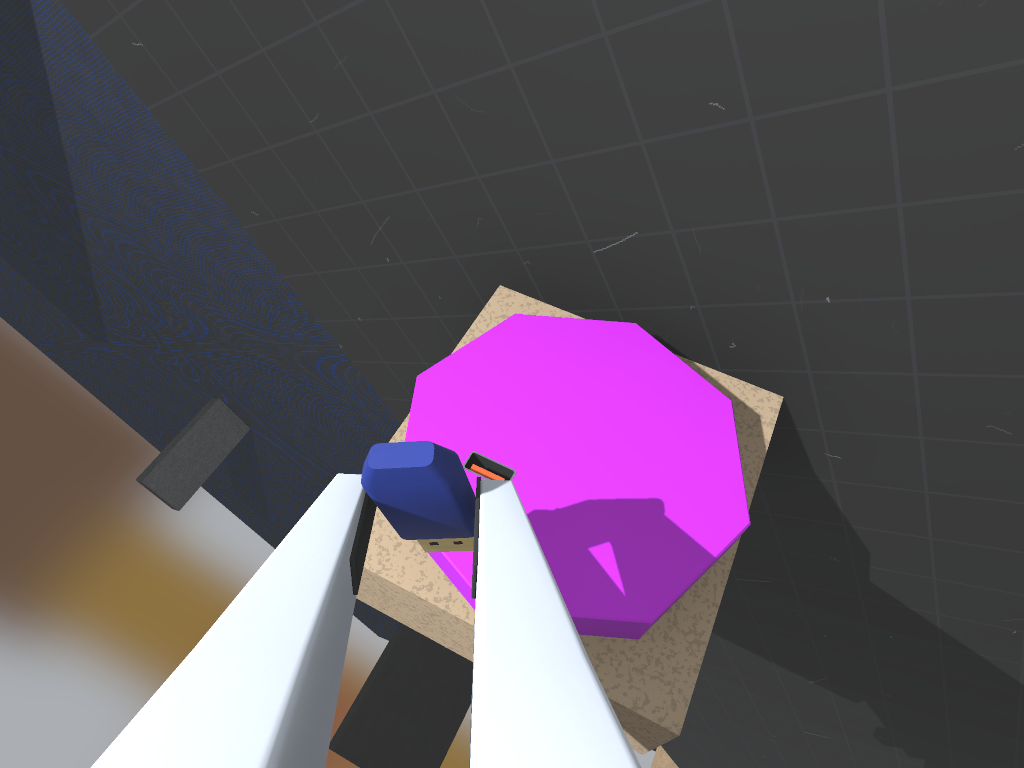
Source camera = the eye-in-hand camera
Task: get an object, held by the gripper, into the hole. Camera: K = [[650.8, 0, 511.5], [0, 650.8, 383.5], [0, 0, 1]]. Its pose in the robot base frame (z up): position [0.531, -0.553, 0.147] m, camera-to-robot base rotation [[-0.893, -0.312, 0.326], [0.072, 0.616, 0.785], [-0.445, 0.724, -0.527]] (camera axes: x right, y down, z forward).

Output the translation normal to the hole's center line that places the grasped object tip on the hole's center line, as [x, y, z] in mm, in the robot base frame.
[4.4, -0.5, -26.9]
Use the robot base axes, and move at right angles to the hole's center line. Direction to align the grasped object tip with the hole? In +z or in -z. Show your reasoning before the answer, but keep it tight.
Move right ≈ 9.6 mm, along [-0.86, 0.11, -0.50]
Move away from the camera ≈ 25.5 mm, along [0.49, -0.06, -0.87]
z: 9.6 × -0.5 + 25.5 × -0.87 = -27.0 mm
Answer: -z
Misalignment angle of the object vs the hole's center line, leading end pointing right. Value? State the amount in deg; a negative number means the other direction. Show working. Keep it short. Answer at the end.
Leading end at (451, 542)
30 mm back along its center line: (419, 486)
If it were straight, that would be at (446, 482)
The difference has a component of 26.8 px left
At about 5.38 px/mm, that's 26.8 / 5.38 = 5.0 mm
Its back end leans asin(5.0 / 30) = 10° that way, so its leading end points right
Answer: 10
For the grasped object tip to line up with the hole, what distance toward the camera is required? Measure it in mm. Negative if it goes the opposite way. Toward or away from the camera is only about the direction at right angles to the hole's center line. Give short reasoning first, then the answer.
Leading end at (451, 542), hole at (489, 469)
Gap along the axis ≈ 14.4 mm
Pushed straight in, it lands at (454, 564)
Its miss has a component of 93.5 px toward the camera
Scale that way ≈ 3.67 px/mm
Offset = 93.5 / 3.67 = 25.5 mm
Answer: -25.5
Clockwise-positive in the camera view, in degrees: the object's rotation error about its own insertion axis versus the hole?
-26°
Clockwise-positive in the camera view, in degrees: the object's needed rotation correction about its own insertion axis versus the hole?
26°
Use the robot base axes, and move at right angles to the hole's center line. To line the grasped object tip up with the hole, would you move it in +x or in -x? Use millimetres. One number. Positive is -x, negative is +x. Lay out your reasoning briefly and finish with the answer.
Move right ≈ 9.6 mm, along [-0.86, 0.11, -0.50]
Move away from the camera ≈ 25.5 mm, along [0.49, -0.06, -0.87]
x: 9.6 × -0.86 + 25.5 × 0.49 = 4.2 mm
Answer: -4.2
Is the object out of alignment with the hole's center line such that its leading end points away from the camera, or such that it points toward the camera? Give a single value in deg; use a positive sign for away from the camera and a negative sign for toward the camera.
1
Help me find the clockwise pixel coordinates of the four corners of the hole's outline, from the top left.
(473, 452), (514, 471), (506, 487), (463, 467)
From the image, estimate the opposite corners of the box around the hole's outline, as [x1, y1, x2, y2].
[463, 452, 514, 487]
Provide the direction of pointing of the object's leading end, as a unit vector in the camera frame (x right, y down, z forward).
[0.13, 0.55, 0.83]
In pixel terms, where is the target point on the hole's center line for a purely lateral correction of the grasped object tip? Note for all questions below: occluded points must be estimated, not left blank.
(489, 442)
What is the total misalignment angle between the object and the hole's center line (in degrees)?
10
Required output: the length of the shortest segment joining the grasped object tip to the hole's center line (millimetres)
27.2
